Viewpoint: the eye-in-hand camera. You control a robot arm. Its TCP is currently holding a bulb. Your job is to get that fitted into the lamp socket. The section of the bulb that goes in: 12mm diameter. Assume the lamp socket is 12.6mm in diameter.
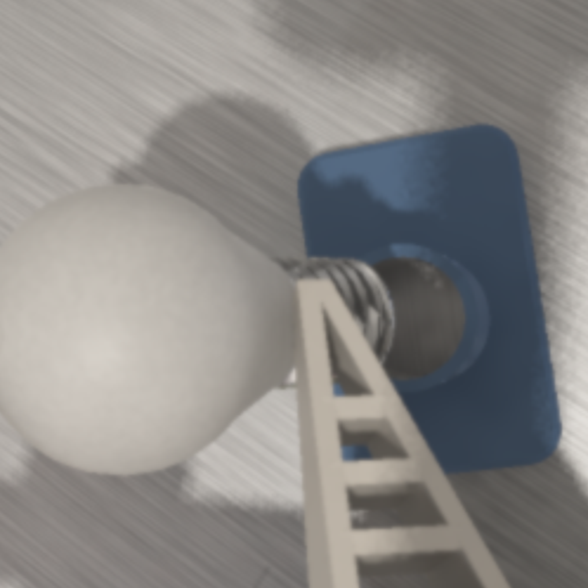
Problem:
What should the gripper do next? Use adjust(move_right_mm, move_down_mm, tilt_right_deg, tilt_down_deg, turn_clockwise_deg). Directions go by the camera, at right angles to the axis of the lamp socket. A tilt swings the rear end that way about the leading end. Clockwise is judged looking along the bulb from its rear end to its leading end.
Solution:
adjust(3.3, -0.3, 34, -2, 0)
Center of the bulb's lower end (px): [351, 320]
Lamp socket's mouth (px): [402, 318]
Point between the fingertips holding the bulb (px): [137, 297]
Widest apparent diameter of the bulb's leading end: 122 px
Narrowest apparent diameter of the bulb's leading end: 87 px
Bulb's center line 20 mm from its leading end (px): [182, 326]
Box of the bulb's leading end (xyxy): [309, 259, 396, 381]
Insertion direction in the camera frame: [0.29, 0.04, 0.96]
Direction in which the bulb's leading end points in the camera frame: [0.78, 0.00, 0.63]
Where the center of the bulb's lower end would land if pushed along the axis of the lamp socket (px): [370, 320]
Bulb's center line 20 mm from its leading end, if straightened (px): [304, 319]
